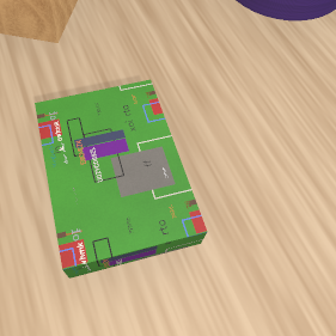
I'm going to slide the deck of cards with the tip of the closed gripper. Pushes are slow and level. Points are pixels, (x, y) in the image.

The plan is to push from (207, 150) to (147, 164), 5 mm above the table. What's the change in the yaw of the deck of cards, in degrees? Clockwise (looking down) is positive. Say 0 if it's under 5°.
0
